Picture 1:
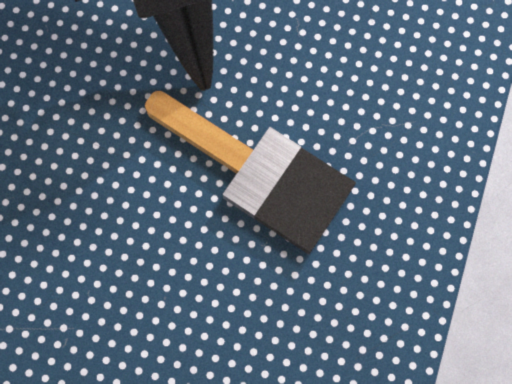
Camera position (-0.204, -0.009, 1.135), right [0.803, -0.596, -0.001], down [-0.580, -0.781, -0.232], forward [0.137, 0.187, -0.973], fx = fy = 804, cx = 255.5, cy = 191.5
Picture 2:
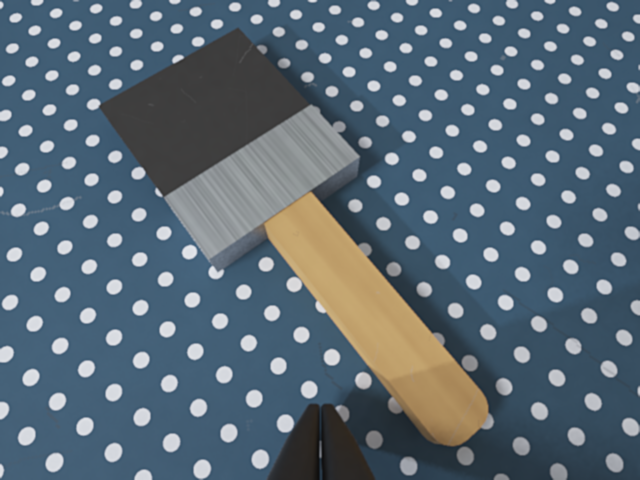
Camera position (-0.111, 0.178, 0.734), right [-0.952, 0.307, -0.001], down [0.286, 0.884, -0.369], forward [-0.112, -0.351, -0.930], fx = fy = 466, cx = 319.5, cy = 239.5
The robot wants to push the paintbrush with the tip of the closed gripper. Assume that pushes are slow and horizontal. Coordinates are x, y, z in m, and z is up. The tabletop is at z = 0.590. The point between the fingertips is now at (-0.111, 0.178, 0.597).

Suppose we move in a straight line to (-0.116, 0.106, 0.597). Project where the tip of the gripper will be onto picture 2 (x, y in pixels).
(266, 196)

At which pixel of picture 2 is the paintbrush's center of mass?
(270, 192)

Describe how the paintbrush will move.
It slides along with almost no turn.
